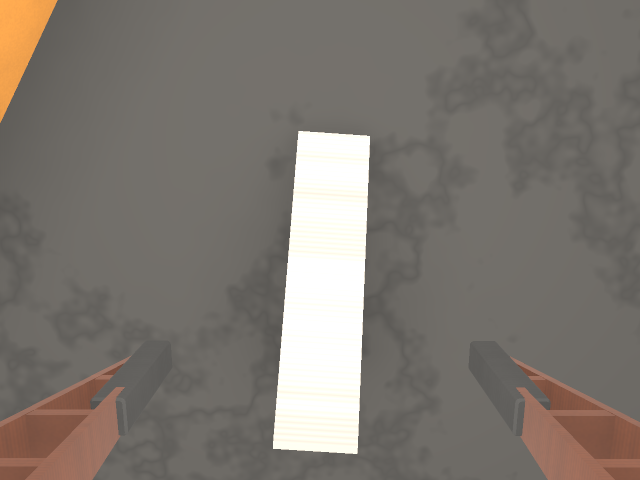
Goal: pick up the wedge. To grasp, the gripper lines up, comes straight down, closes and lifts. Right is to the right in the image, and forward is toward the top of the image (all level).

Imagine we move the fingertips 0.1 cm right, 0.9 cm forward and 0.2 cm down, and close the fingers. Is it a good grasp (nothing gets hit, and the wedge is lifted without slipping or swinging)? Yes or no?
No

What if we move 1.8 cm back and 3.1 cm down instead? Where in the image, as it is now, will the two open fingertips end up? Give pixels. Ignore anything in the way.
[203, 364] and [437, 365]
